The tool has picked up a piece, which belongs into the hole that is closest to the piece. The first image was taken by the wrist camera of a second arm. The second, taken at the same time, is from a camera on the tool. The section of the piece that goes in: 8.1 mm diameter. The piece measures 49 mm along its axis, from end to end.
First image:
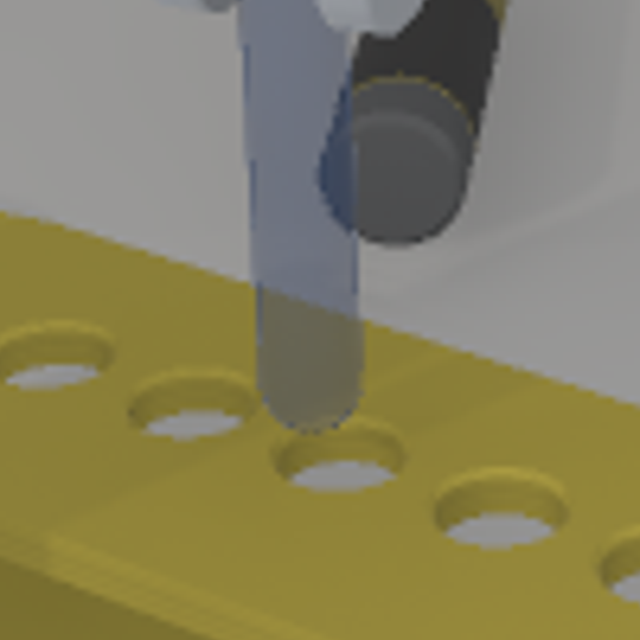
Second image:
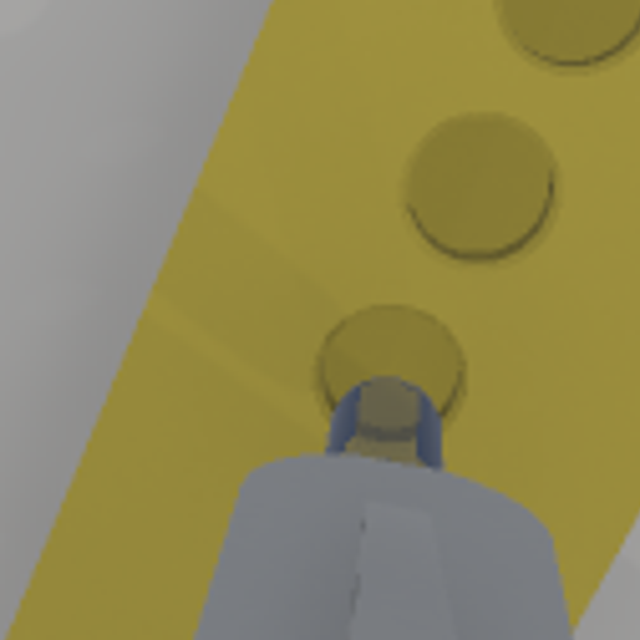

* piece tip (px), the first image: (313, 425)
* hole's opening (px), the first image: (341, 452)
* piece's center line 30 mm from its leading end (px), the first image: (297, 81)
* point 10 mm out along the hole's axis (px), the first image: (336, 342)
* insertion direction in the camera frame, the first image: [-0.01, 0.90, 0.44]
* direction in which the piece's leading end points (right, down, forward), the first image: [-0.01, 0.90, 0.44]
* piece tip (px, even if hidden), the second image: (386, 417)
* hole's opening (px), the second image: (390, 379)
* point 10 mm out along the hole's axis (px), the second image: (387, 420)
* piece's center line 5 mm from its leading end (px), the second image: (385, 438)
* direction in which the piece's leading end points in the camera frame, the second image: [0.10, -0.35, 0.93]
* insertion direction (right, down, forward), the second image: [0.10, -0.35, 0.93]
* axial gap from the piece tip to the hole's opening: 2 mm
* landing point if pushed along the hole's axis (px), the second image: (387, 408)
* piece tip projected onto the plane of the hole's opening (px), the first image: (314, 448)

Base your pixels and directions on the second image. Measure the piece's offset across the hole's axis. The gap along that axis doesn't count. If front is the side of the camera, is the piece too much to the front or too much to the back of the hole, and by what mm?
Too much to the back, 2 mm.

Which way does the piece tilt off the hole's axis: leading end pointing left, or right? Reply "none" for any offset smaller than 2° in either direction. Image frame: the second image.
none
